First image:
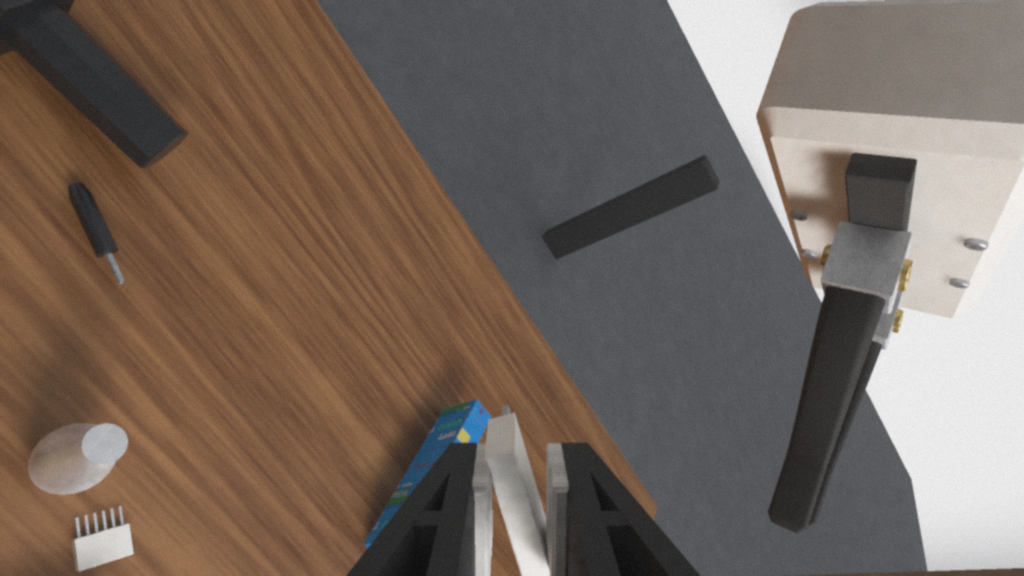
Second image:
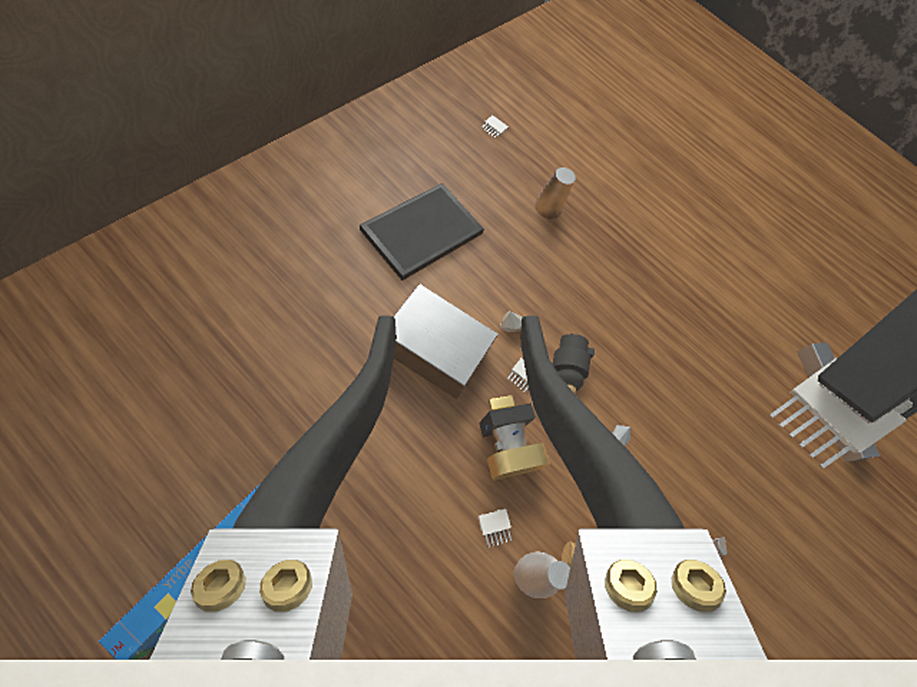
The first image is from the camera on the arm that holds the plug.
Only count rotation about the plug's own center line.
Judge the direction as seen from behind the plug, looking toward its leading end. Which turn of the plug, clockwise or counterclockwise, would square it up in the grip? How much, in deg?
clockwise, 16°
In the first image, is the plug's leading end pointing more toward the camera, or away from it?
away
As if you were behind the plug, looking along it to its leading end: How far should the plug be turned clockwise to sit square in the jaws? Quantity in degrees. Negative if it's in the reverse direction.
16
